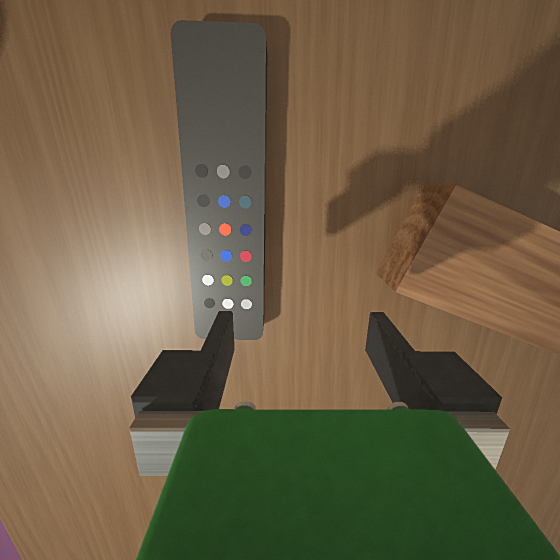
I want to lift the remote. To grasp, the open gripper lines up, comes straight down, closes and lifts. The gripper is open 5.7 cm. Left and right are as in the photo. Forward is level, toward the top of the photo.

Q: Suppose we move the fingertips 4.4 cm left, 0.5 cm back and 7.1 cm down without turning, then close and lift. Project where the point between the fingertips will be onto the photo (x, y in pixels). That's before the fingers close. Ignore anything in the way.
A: [227, 284]

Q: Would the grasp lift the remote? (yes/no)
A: yes

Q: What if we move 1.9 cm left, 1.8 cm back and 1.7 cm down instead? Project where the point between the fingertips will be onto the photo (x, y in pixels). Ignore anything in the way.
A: [260, 344]

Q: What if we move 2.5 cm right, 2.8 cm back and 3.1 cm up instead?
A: [374, 439]

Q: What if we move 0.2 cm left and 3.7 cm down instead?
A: [292, 296]

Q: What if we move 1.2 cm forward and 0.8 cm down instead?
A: [300, 296]

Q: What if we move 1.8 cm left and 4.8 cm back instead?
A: [261, 417]

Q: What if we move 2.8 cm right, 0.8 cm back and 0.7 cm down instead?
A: [359, 337]

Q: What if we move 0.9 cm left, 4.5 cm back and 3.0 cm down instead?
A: [280, 372]

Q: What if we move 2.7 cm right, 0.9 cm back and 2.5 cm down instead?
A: [347, 321]
